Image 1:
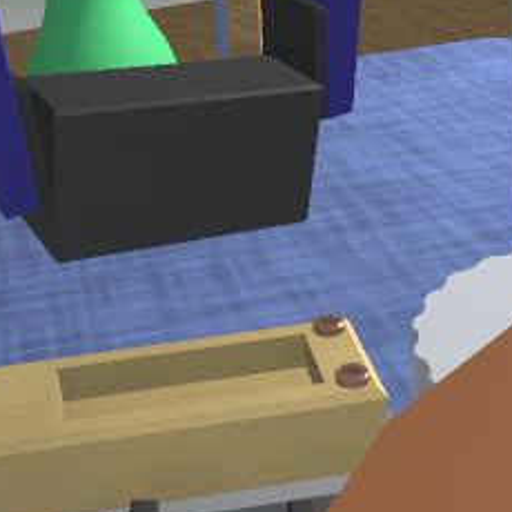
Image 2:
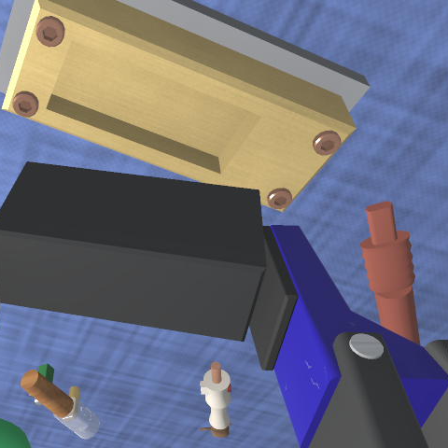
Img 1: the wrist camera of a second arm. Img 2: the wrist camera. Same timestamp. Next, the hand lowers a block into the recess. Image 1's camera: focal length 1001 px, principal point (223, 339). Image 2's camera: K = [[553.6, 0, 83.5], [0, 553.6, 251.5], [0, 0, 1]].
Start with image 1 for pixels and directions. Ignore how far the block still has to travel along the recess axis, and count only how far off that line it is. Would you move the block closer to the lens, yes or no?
Yes
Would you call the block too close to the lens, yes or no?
No
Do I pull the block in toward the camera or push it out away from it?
Pull it in toward the camera, 8.2 mm.
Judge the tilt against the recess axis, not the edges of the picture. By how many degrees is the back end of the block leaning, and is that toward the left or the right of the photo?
9°, toward the right.
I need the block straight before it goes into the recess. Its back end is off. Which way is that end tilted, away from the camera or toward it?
Toward the camera.
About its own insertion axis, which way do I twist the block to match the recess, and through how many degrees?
Clockwise, through 20 degrees.
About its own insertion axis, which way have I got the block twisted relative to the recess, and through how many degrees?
Counterclockwise, through 20 degrees.
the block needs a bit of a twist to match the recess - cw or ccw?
cw
